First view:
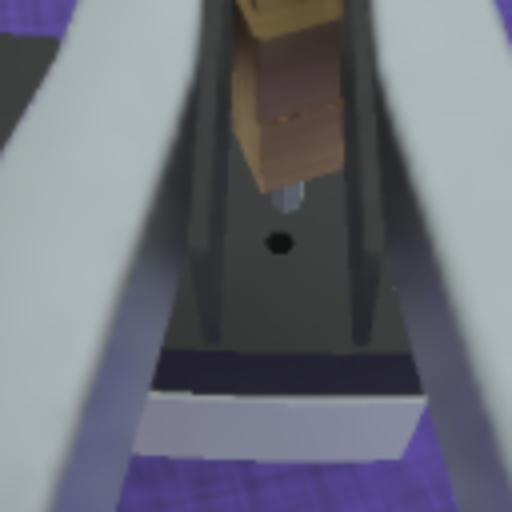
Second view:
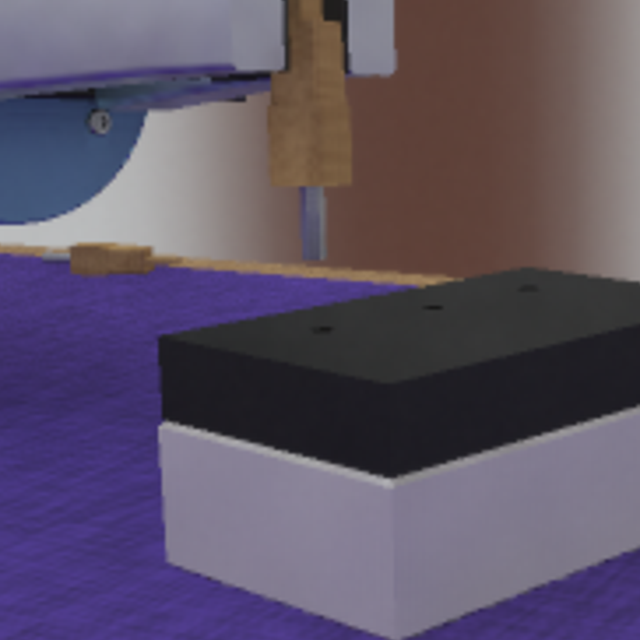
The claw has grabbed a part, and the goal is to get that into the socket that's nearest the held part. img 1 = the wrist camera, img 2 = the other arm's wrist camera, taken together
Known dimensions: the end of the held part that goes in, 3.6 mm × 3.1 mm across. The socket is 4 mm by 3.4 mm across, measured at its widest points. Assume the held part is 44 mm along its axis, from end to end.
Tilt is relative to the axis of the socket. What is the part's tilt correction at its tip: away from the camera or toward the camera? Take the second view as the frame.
The tip needs 6° away from the camera.

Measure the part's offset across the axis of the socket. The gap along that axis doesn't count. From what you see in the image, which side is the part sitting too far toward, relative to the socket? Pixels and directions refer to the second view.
The left
